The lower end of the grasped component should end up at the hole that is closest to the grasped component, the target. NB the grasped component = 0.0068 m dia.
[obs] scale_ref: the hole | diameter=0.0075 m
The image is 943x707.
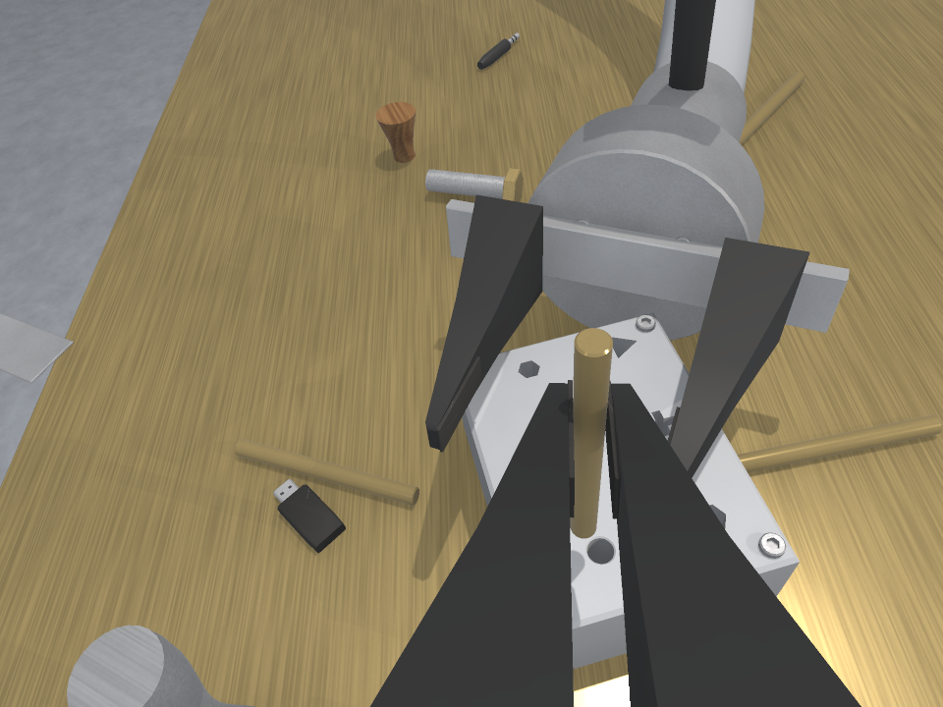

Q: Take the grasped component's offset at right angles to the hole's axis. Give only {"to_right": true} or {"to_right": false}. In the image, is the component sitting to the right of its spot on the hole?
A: {"to_right": false}
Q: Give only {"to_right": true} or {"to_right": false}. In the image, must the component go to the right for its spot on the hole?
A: {"to_right": true}
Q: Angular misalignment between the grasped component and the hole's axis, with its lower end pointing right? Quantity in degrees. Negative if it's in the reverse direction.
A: 0
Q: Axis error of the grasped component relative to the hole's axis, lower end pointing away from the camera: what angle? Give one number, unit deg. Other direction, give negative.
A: 0
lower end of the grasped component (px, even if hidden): [583, 527]
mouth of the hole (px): [600, 550]
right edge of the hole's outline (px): [614, 552]
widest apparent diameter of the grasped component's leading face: 23 px
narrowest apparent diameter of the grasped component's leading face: 21 px
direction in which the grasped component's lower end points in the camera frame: [0.10, 0.63, 0.77]
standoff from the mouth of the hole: 15.2 mm
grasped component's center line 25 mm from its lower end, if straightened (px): [585, 480]
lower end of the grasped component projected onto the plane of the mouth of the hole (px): [582, 550]
